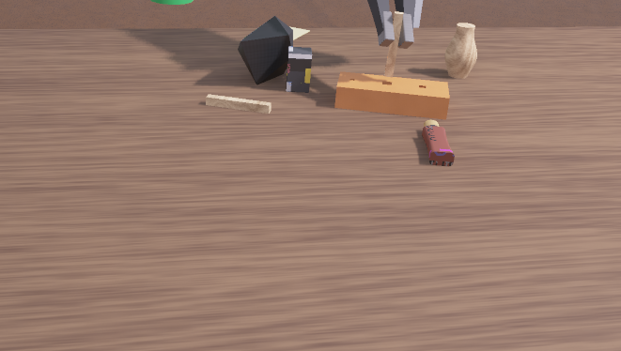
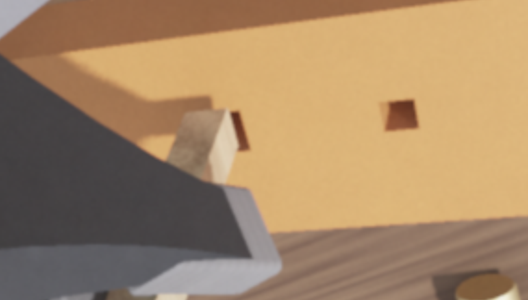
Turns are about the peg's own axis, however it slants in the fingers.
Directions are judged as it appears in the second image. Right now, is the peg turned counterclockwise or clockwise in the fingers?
clockwise

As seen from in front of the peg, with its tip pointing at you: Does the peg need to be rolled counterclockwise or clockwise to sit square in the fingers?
clockwise

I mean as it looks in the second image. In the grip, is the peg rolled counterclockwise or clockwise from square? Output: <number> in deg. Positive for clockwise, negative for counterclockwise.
25

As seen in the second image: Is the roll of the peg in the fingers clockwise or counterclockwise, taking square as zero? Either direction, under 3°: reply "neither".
clockwise
